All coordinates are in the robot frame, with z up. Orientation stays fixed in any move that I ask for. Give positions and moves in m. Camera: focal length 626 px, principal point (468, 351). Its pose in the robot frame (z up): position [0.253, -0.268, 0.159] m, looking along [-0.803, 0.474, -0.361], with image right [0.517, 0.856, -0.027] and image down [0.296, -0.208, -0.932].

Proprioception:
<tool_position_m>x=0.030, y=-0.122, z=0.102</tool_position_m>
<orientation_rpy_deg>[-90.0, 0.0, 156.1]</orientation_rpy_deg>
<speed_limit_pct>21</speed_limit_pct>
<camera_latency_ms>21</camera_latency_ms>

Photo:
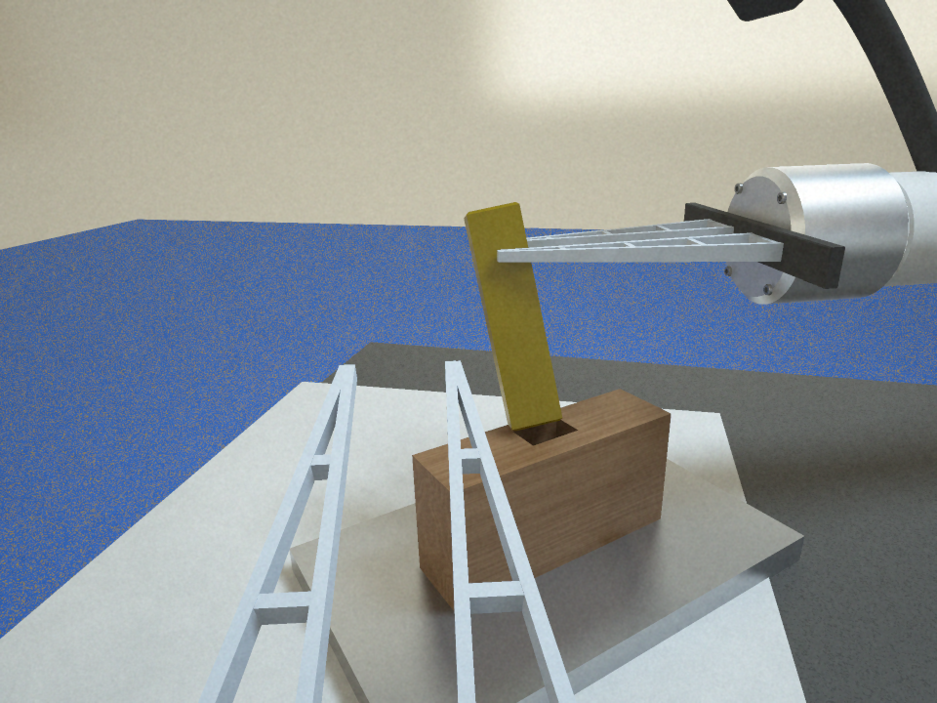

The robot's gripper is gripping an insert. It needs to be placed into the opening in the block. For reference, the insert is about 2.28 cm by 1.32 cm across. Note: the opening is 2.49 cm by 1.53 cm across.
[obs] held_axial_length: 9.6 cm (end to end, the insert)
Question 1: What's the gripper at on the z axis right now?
0.102

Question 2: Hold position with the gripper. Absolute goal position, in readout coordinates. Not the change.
x=0.030, y=-0.122, z=0.102

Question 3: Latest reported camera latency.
21 ms

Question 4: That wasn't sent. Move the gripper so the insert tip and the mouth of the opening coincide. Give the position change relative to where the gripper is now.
x=0.004, y=0.003, z=-0.003
